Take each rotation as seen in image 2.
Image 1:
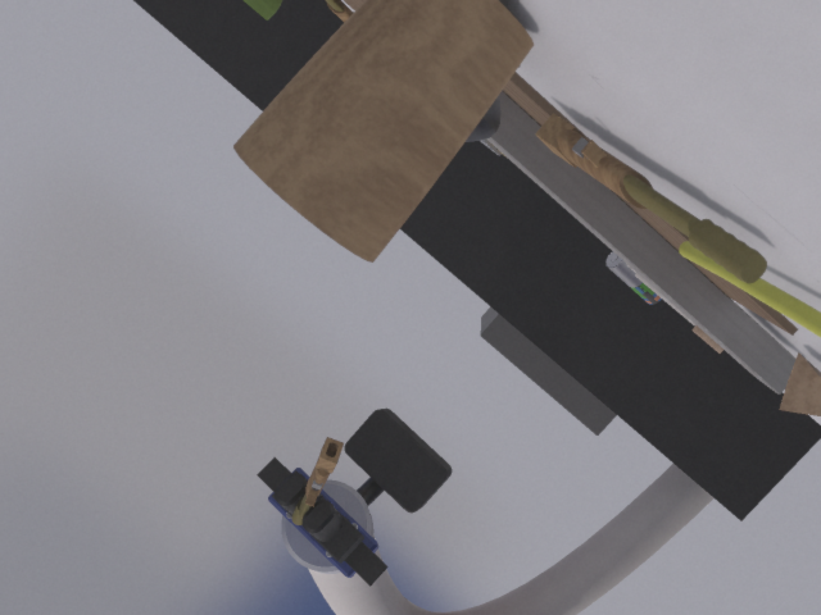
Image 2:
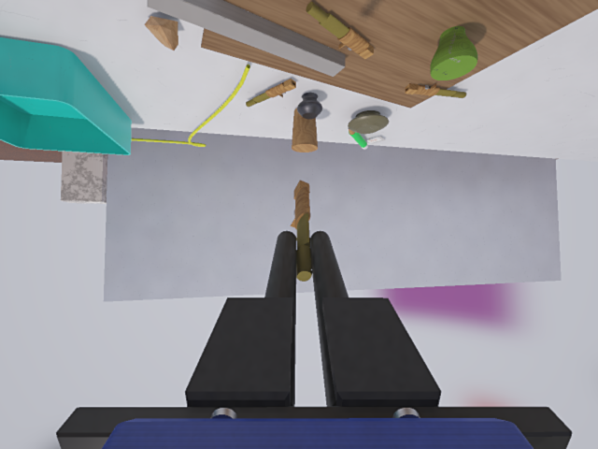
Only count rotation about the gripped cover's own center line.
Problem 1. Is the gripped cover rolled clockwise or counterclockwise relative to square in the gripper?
clockwise
